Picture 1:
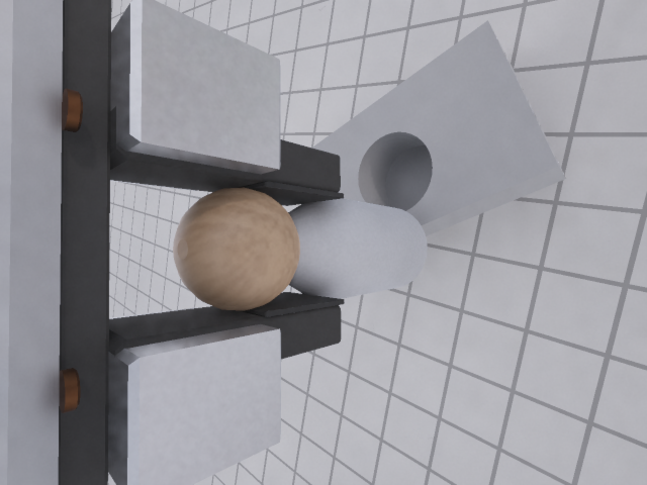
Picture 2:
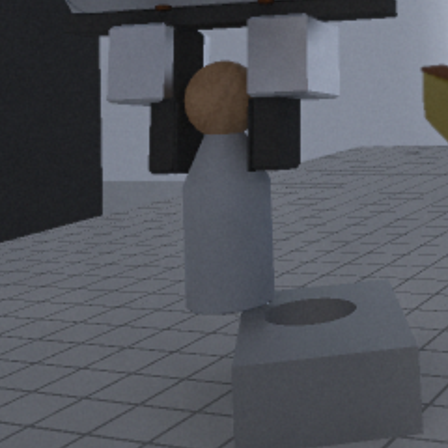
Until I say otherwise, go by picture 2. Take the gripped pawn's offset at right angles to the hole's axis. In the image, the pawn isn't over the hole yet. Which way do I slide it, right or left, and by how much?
Right, 23.2 mm

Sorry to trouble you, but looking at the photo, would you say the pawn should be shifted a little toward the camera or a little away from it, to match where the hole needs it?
toward
